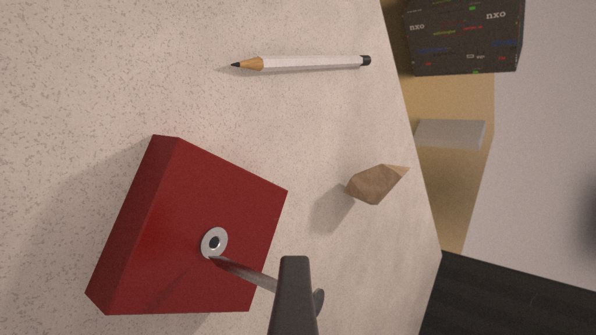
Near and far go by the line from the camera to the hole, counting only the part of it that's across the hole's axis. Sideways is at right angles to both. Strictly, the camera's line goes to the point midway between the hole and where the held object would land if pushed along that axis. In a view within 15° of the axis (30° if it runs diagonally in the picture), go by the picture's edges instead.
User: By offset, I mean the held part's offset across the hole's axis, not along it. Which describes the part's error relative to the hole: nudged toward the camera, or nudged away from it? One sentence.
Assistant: It's nudged toward the camera.

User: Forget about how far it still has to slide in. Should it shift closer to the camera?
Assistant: No

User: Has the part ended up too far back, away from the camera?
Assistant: No

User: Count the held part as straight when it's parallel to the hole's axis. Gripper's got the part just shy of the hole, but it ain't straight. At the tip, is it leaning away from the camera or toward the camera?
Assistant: Toward

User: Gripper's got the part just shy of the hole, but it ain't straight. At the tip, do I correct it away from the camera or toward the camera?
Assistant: Away

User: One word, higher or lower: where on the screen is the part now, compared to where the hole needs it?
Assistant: lower
